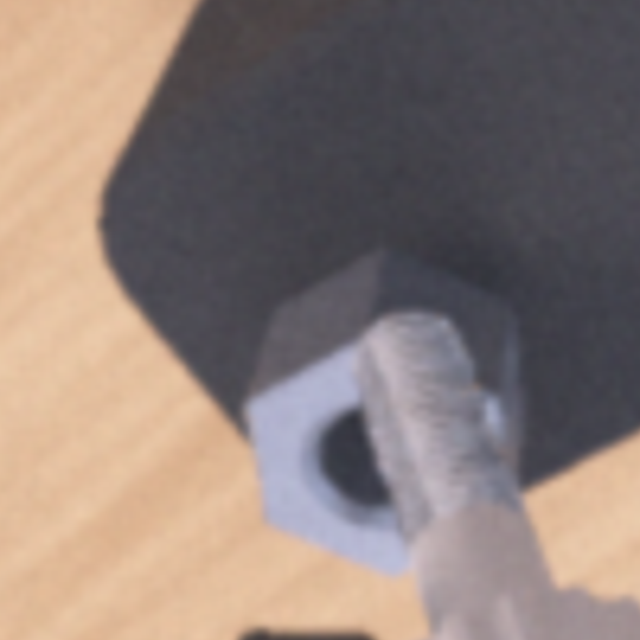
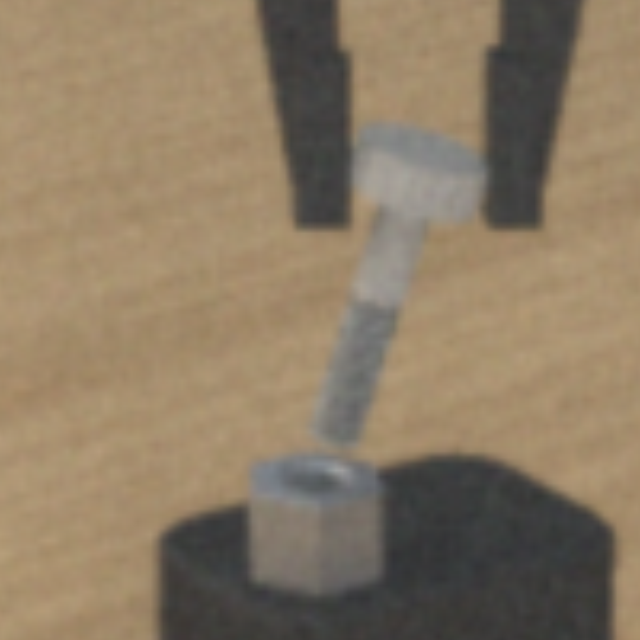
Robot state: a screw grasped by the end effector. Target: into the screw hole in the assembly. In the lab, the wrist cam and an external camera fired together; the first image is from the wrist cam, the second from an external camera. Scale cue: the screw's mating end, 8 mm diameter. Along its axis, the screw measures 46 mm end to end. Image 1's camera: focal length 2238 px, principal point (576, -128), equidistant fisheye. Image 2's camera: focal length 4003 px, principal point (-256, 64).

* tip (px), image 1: (407, 360)
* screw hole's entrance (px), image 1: (378, 466)
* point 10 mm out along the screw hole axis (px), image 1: (361, 548)
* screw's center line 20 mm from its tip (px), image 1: (465, 526)
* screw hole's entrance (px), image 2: (314, 476)
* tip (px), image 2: (332, 438)
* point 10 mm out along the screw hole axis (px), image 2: (315, 412)
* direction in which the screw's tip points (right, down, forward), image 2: [-0.24, 0.92, 0.32]
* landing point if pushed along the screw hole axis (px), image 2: (332, 449)
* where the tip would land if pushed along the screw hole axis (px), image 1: (410, 346)
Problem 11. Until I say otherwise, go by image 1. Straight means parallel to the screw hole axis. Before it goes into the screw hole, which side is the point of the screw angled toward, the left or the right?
It's angled toward the left.
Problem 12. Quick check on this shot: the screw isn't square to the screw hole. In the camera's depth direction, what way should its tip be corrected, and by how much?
Toward the camera, 3°
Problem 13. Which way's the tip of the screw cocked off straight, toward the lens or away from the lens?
Away
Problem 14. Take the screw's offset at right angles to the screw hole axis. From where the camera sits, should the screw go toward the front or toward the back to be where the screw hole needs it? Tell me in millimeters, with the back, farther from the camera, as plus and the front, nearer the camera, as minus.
+10.5 mm
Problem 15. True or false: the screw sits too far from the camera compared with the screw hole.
False
